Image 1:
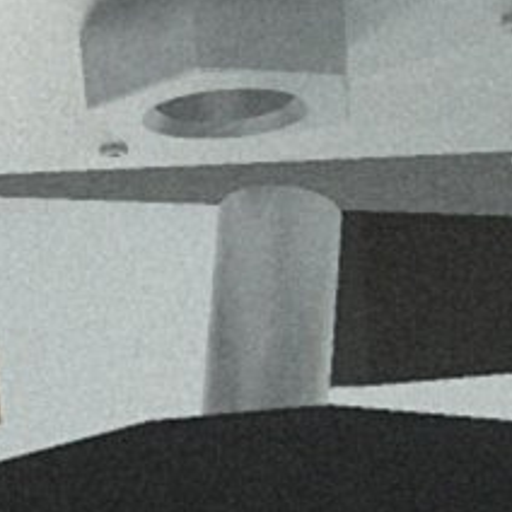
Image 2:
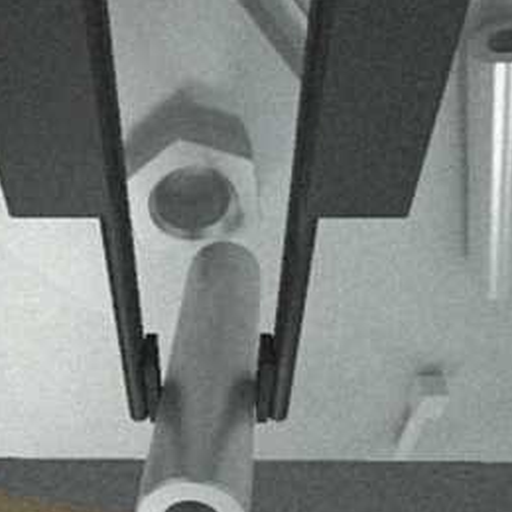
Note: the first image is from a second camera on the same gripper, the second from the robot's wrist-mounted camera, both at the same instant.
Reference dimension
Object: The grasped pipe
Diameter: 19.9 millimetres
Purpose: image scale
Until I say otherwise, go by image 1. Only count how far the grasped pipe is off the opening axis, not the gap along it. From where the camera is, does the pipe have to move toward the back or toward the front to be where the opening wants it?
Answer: front

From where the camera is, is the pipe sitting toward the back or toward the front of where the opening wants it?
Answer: back

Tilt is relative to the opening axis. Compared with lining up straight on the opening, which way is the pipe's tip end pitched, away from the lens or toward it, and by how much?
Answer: Away from the lens, 16°

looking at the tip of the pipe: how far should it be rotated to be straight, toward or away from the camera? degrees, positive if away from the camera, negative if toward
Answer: -16°

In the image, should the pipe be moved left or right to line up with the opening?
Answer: Left

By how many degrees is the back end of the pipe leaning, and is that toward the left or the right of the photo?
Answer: 8°, toward the left.
